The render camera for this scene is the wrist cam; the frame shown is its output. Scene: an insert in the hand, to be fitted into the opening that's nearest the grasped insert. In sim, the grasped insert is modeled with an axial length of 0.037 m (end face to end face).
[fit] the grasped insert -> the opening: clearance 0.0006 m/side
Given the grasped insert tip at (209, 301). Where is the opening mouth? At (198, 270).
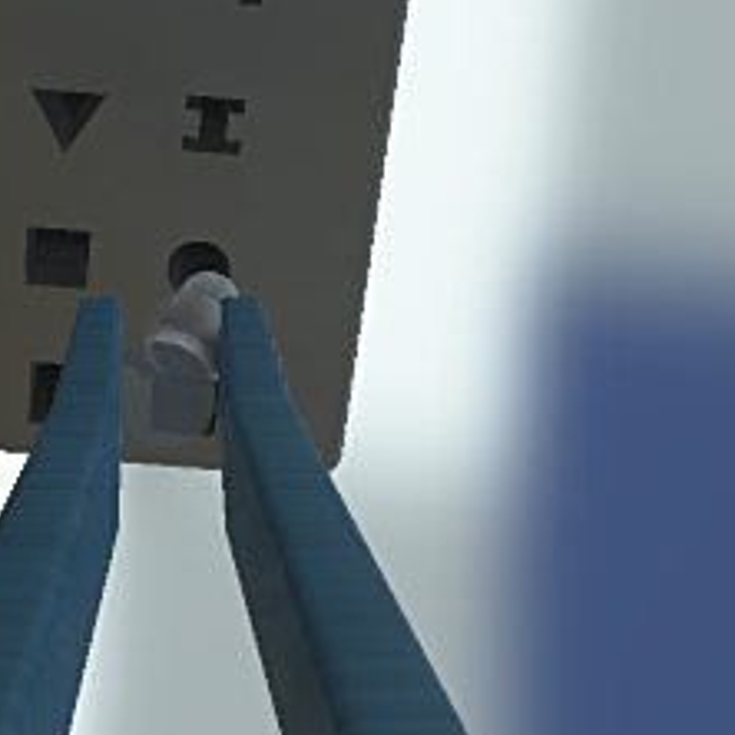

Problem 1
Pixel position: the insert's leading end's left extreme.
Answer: (179, 301)
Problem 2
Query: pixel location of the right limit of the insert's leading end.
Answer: (239, 302)
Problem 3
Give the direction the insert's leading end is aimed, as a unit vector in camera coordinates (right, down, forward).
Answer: [0.18, -0.17, 0.97]
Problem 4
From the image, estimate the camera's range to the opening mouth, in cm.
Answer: 22.3 cm
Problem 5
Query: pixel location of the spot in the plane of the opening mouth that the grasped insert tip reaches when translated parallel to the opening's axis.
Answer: (206, 229)
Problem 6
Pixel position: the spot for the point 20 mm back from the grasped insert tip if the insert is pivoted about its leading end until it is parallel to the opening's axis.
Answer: (212, 372)
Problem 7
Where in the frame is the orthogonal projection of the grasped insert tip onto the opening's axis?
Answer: (200, 346)
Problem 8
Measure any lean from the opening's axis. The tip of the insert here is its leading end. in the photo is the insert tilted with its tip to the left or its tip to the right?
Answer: right
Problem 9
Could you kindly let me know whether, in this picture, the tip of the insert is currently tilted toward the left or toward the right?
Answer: The tip is tilted toward the right.
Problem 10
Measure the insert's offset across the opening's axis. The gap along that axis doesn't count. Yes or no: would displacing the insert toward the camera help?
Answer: No
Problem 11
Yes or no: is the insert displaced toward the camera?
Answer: Yes
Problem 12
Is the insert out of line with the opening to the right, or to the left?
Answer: right
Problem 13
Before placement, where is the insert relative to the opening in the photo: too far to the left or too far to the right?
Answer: It's too far to the right.
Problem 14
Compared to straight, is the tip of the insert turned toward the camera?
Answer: No
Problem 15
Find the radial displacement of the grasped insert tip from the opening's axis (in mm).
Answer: 7
